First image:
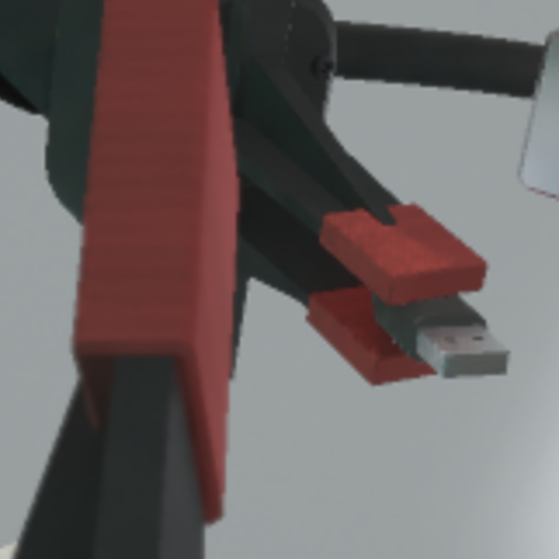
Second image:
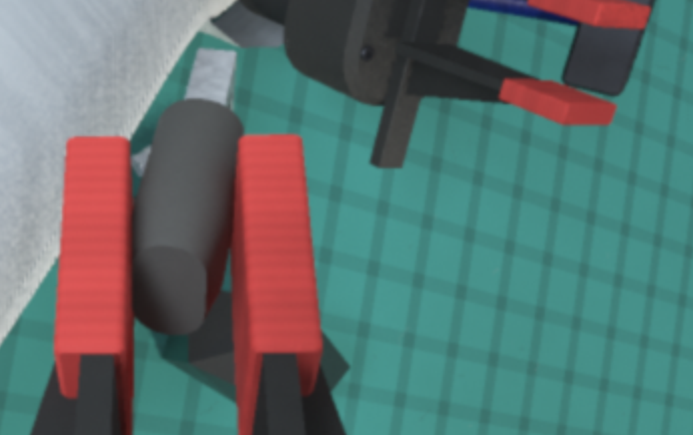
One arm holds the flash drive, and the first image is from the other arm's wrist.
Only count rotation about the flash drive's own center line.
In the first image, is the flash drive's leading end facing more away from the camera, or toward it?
toward
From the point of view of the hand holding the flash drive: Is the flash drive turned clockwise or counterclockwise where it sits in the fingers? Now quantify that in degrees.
1 degree clockwise
